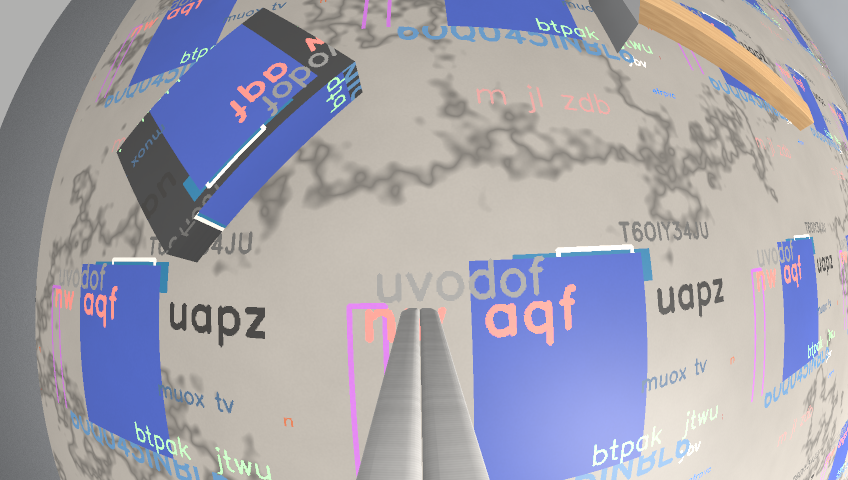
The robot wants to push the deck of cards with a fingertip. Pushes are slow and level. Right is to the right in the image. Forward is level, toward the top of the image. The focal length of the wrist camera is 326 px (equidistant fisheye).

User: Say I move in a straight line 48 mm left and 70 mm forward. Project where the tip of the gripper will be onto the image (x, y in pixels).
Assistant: (281, 95)

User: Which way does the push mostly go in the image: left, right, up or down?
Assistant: up

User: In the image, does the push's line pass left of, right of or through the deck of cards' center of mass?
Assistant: Right of it

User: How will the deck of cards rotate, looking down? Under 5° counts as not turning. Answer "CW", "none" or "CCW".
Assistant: CCW
